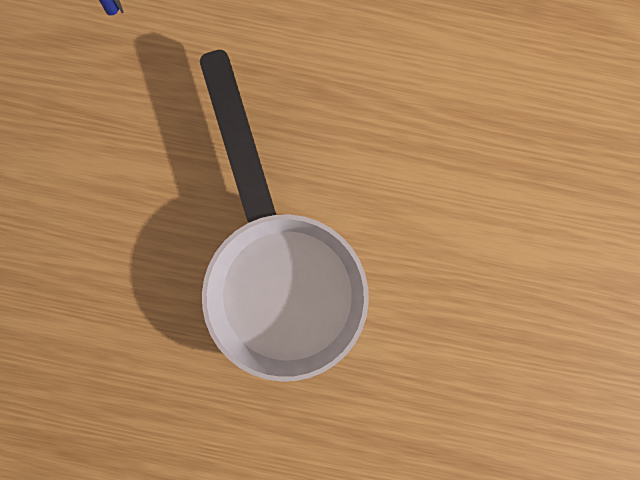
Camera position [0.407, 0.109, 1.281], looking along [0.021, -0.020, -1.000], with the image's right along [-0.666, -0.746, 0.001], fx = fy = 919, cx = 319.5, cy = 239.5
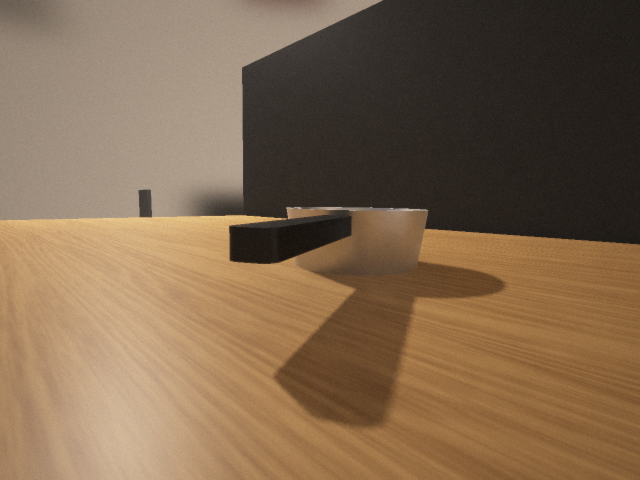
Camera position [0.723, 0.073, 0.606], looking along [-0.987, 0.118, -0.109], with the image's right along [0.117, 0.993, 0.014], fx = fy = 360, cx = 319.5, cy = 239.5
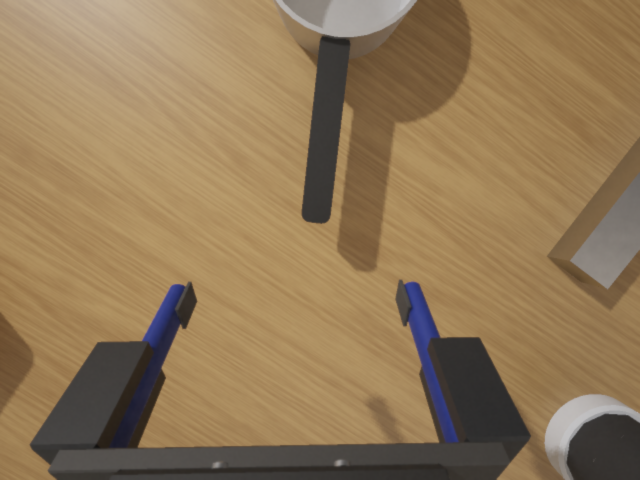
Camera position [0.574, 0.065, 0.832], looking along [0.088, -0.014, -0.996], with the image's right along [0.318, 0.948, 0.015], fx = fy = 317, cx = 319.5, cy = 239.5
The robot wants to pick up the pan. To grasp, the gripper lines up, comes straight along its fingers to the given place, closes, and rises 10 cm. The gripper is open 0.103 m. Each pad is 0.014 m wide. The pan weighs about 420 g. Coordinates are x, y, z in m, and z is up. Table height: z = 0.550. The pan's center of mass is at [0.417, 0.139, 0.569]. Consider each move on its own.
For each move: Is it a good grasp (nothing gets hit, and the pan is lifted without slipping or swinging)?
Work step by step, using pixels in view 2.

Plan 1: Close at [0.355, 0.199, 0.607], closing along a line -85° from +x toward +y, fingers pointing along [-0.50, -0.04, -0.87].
Open fingertips: [350, 199] and [442, 201]
Their height above the table: 0.057 m
Way in: clear.
Between the pads: nothing. They close 0.006 m short of it.
Answer: No.

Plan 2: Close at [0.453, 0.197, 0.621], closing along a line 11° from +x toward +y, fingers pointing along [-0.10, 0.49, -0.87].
Open fingertips: [402, 185] and [487, 179]
Their height above the table: 0.071 m
Way in: clear.
Between the pads: nothing. They close 0.021 m short of it.
Answer: No.
